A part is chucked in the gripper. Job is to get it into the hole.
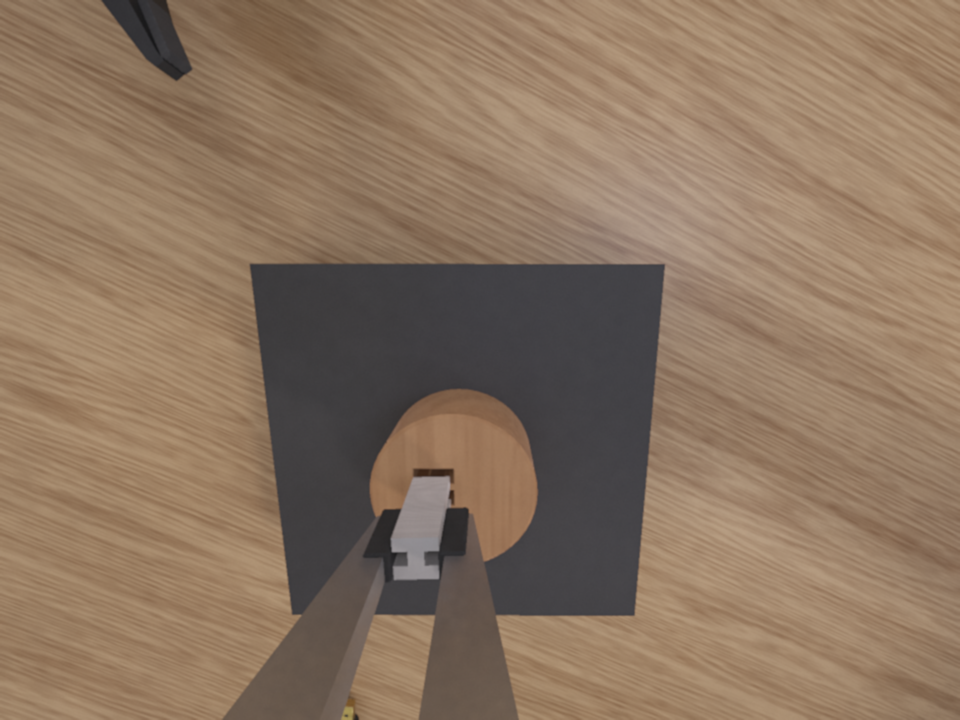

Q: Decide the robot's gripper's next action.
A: It's lined up and straight, so slide it straight in.
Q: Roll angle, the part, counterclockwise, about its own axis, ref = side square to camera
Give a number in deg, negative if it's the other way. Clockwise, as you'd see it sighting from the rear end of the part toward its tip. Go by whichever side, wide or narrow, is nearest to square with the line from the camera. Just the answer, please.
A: 15
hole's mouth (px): (433, 487)
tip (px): (432, 493)
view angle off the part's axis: 30 deg
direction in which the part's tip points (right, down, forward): [-0.01, -0.20, 0.98]
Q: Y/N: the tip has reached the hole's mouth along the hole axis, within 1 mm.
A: no
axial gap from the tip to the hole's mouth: 3.6 mm
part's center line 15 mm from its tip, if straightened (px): (423, 523)
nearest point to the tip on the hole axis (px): (432, 493)
